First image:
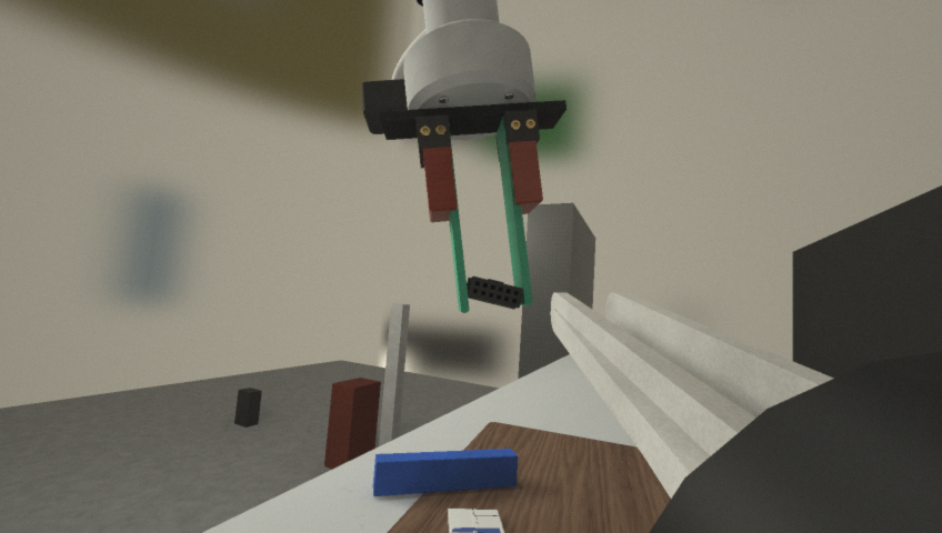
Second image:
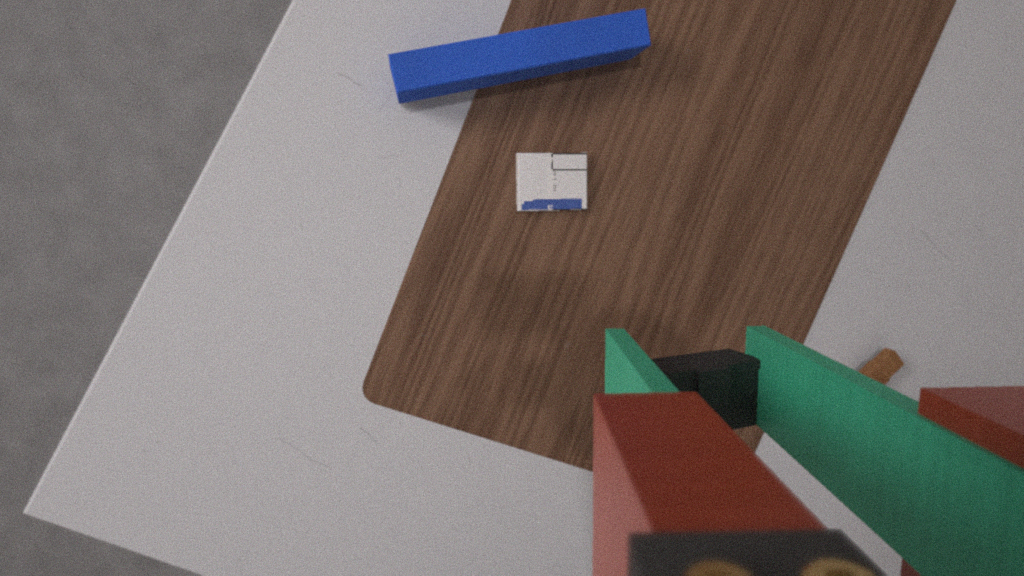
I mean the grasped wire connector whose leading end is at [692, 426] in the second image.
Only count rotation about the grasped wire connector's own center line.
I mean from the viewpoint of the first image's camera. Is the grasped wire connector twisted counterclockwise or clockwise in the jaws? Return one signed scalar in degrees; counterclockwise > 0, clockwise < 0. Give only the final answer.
-20
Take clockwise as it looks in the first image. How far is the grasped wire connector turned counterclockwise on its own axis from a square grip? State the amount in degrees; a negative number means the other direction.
-20
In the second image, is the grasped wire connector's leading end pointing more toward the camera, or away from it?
Away
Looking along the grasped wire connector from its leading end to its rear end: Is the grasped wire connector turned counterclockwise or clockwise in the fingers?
Clockwise
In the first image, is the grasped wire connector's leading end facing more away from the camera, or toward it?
Toward
